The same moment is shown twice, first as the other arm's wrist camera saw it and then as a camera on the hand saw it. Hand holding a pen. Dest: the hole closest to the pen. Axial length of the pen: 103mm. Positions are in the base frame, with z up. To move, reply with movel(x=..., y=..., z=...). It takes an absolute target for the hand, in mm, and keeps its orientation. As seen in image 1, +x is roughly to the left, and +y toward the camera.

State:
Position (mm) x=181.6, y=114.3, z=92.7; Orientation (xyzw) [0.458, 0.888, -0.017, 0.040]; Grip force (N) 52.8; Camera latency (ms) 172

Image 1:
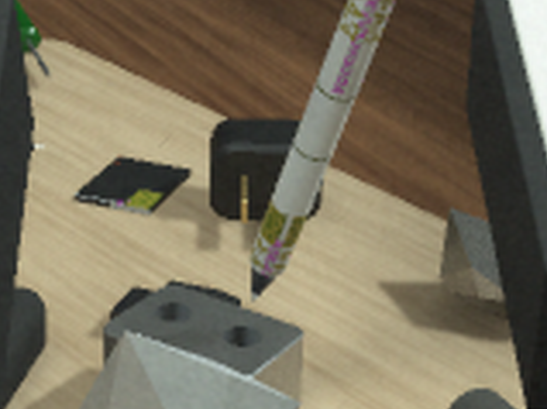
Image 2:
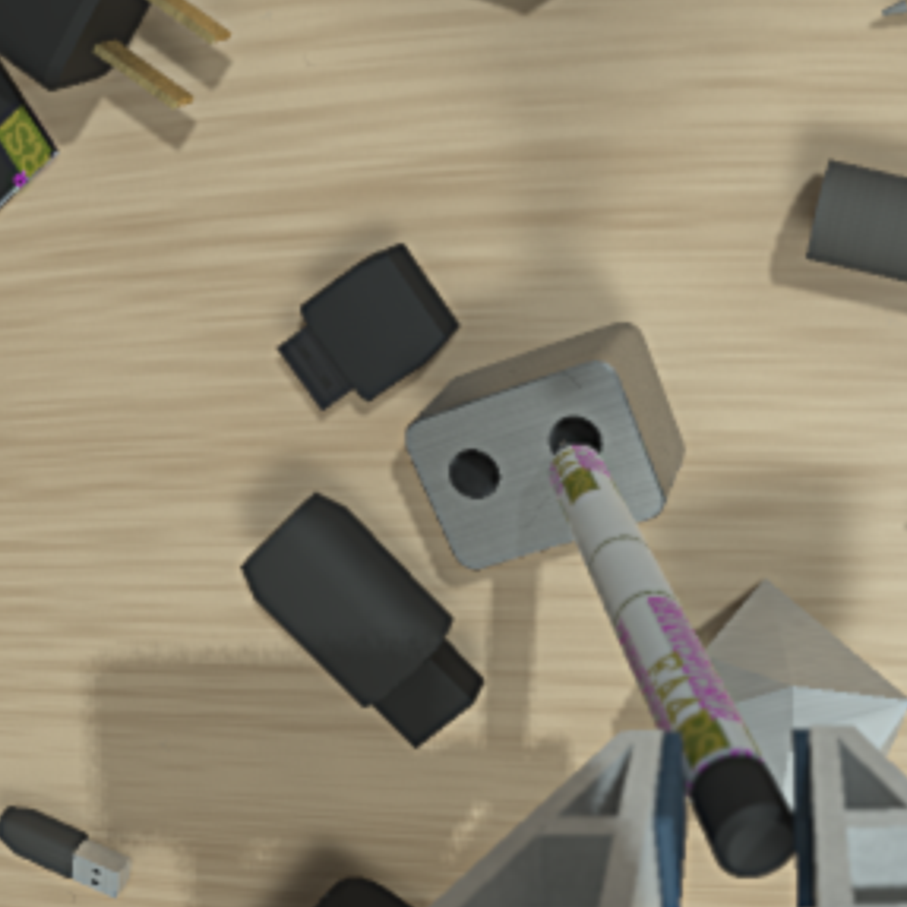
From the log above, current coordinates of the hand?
x=181.6, y=114.3, z=92.7

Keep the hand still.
movel(x=181.6, y=114.3, z=92.7)

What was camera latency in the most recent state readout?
172 ms
